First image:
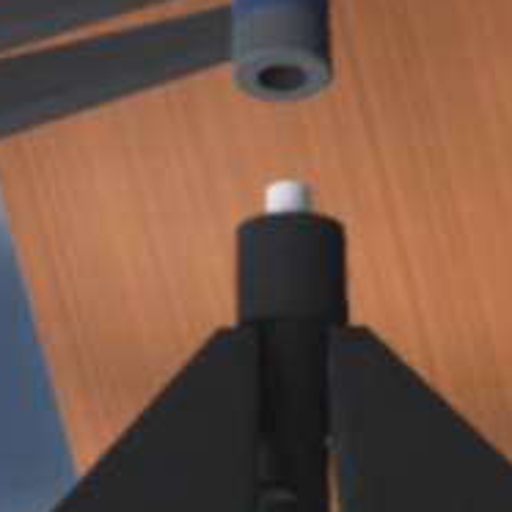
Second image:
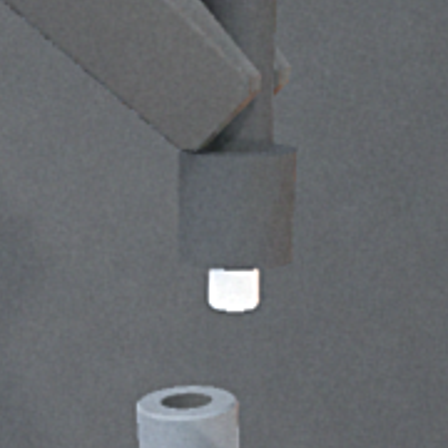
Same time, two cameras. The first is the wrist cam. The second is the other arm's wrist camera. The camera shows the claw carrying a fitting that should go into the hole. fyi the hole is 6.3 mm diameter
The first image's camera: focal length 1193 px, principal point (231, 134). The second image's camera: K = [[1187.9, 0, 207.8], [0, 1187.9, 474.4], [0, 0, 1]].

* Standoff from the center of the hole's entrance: 12.2 mm
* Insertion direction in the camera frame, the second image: [0.05, 0.93, 0.37]
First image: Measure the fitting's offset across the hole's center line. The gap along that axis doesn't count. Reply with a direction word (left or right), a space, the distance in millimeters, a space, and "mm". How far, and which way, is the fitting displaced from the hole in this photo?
right 0.6 mm
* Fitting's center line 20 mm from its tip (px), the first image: (292, 348)
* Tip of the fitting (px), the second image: (233, 303)
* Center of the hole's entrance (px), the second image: (186, 400)
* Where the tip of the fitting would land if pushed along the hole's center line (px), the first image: (287, 105)
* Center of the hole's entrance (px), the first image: (282, 78)
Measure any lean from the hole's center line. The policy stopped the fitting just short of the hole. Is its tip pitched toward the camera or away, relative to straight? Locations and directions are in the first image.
Its tip is pitched toward the camera.
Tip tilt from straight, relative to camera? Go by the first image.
4° toward the camera.
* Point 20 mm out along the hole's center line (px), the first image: (285, 225)
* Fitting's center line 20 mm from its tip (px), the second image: (237, 129)
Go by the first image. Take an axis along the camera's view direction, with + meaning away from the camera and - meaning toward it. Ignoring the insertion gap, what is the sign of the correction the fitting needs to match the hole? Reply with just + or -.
-
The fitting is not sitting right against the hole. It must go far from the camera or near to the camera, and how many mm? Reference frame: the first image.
Near to the camera, by 6.4 mm.
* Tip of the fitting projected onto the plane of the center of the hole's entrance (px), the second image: (238, 401)
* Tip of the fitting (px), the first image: (289, 189)
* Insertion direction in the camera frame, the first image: [0.01, -0.87, 0.49]
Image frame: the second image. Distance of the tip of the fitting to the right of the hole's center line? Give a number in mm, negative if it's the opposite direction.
+6.3
